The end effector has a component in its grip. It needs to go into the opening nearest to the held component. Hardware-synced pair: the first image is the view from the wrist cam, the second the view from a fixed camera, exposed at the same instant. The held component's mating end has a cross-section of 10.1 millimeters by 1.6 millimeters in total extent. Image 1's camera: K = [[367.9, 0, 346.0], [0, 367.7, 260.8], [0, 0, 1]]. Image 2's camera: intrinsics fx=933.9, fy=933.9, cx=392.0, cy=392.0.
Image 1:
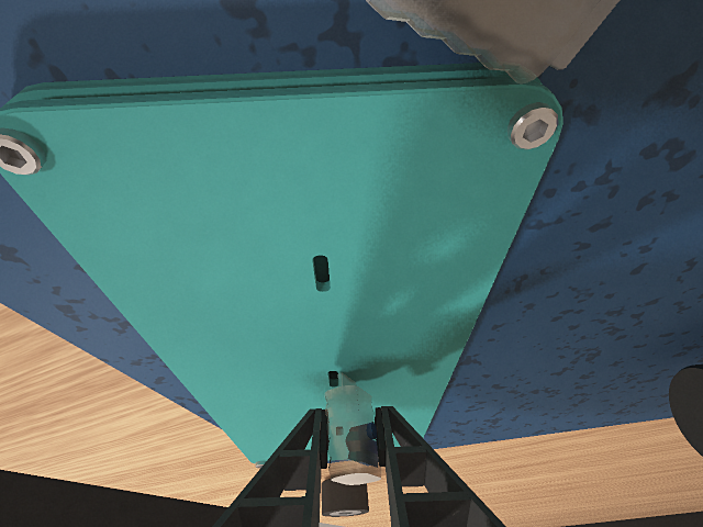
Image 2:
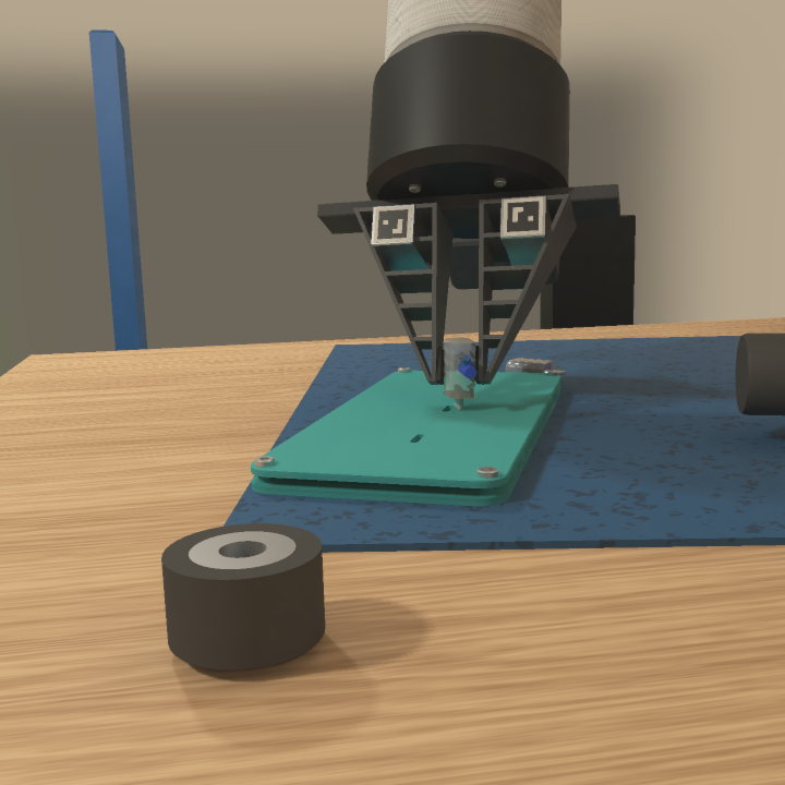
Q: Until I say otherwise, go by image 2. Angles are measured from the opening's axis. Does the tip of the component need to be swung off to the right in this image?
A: Yes.
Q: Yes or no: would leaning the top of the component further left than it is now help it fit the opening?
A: yes
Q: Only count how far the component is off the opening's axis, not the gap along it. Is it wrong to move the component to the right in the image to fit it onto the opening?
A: Yes
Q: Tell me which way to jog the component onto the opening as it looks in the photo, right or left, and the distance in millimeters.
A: Left, 4.2 millimeters
